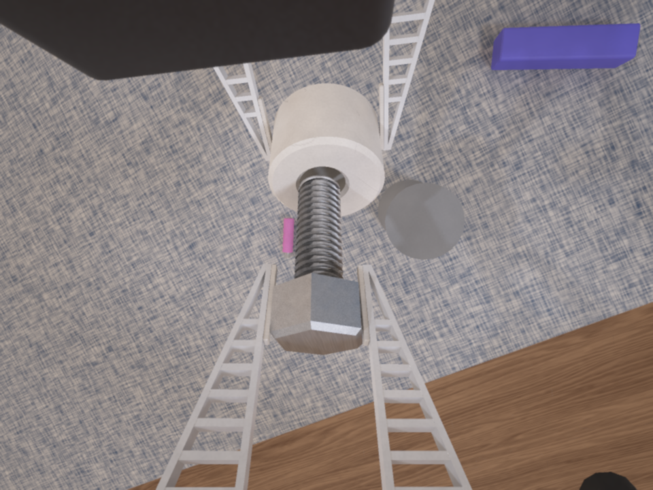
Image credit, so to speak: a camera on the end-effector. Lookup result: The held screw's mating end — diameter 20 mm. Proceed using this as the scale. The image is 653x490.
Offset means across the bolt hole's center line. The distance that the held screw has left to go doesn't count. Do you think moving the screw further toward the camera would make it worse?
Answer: No

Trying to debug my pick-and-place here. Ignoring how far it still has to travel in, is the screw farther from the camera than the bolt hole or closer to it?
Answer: Farther

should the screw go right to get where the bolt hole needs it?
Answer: yes

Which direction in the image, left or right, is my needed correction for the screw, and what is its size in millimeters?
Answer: Right, 2 mm
